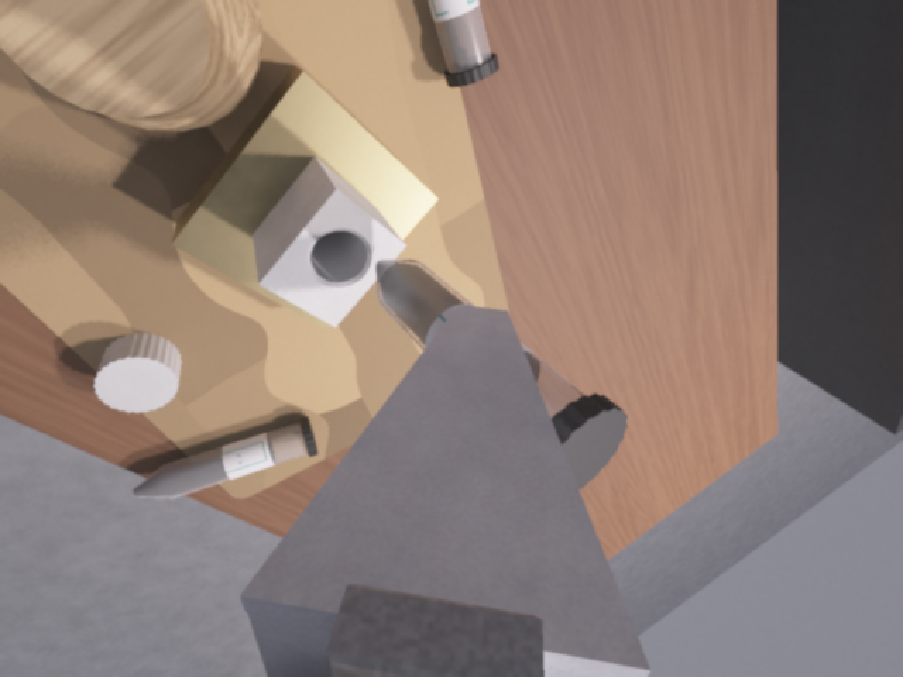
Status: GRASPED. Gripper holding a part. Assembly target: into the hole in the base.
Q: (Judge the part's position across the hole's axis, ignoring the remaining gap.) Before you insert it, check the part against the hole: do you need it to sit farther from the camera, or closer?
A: Closer

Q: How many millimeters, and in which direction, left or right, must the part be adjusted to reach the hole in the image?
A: 15.9 mm, left

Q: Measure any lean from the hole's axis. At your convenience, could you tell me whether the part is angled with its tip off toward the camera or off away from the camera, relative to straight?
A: Toward

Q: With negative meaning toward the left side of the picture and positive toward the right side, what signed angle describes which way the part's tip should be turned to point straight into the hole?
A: +9°

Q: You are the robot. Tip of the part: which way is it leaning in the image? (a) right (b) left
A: b

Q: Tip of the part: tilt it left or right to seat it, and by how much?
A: Right by 9°
